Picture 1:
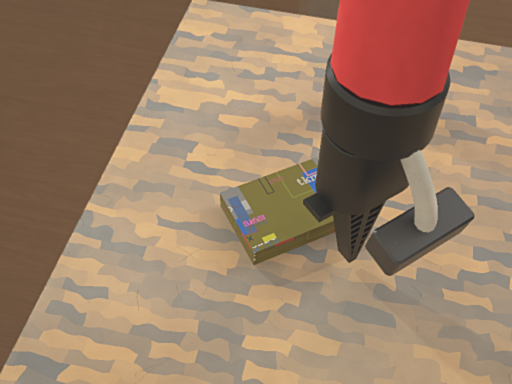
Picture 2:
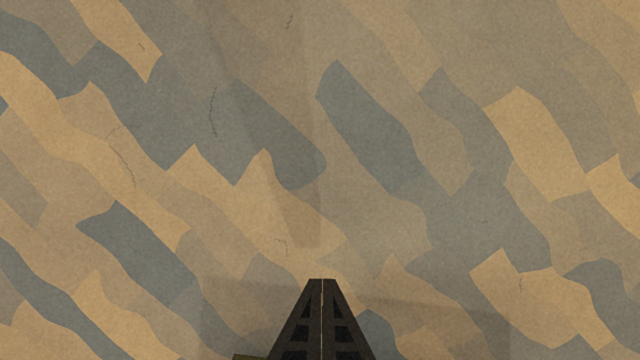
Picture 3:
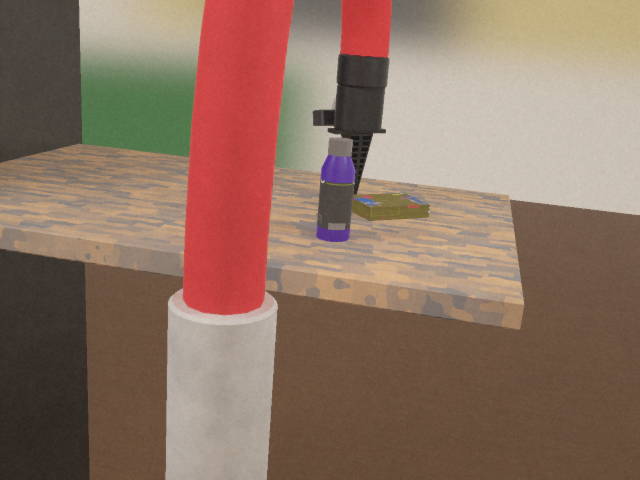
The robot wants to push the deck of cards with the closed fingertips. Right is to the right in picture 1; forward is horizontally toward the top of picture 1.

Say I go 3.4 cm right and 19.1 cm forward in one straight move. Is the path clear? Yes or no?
No
